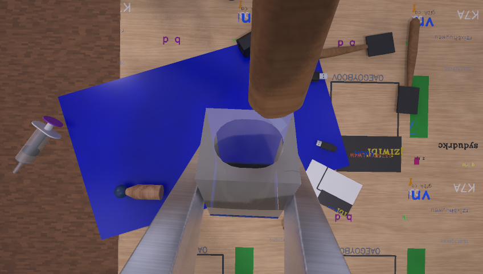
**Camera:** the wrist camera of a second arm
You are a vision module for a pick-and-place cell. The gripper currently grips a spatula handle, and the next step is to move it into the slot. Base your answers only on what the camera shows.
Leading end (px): (273, 109)
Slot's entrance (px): (248, 142)
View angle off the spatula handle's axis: 40°
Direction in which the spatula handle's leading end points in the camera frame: [0.00, 0.54, 0.84]
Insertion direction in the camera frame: [-0.02, 0.53, 0.85]
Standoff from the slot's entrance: 10.9 mm
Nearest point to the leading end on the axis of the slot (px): (250, 118)
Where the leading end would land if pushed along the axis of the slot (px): (268, 133)

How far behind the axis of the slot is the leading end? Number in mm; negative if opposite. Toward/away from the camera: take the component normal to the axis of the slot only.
+3.8

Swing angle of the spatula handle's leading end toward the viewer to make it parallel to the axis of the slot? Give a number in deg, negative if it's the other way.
0

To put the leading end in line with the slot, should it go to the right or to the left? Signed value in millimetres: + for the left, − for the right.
+5.1

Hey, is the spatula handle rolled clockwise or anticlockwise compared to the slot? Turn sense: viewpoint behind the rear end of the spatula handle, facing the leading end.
Anticlockwise

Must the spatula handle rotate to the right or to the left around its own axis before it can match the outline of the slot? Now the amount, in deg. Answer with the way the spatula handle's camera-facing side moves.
10° left
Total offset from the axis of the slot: 6.4 mm
